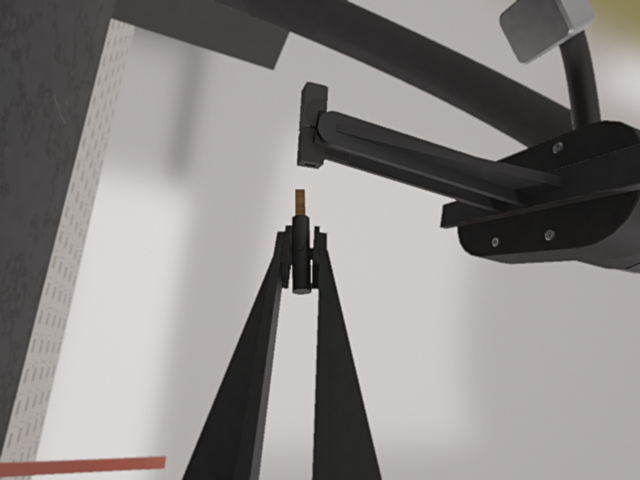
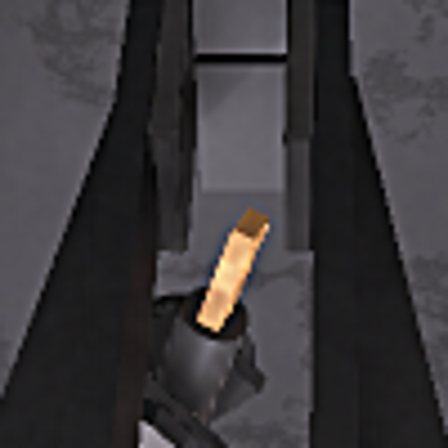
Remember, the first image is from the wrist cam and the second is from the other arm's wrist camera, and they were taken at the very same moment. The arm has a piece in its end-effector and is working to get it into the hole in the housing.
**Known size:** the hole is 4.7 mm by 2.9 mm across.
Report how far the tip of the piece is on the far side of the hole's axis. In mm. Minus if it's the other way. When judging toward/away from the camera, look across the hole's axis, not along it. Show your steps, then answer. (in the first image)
The first image: leading end at (300, 190), hole at (309, 165)
The second image: leading end at (251, 223), hole at (247, 156)
Let g be the gap along the axis, d the offset away from the first image's camera, and s the offset to the right in the first image
s ≈ -3.5 mm
In the first image it looks 10.6 mm out along the axis: 0.95 g + 0.31 d = 10.6
In the second image it looks 0.2 mm across the axis (right is positive): 0.95 d - 0.32 s = 0.2
Solving: g = 11.5 mm, d = -1.0 mm
Final answer: -1.0
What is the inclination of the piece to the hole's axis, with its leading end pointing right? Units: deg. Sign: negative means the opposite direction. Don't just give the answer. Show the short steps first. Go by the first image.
Leading end at (300, 190)
30 mm back along its center line: (301, 257)
If it were straight, that would be at (295, 262)
The difference has a component of 5.6 px right
At about 2.52 px/mm, that's 5.6 / 2.52 = 2.2 mm
Its back end leans asin(2.2 / 30) = 4° that way, so its leading end points left
Final answer: -4
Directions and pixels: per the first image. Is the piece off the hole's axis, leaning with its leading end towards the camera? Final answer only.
no
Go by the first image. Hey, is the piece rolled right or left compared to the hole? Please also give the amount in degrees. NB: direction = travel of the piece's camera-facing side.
left, 20°
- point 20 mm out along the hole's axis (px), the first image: (307, 211)
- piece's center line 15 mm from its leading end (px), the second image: (210, 325)
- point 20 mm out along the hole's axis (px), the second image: (252, 310)
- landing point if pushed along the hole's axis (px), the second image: (249, 133)
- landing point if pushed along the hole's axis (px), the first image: (301, 163)
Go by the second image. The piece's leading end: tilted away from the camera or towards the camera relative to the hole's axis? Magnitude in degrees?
towards, 1°
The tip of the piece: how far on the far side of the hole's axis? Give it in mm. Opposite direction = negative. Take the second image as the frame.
3.6
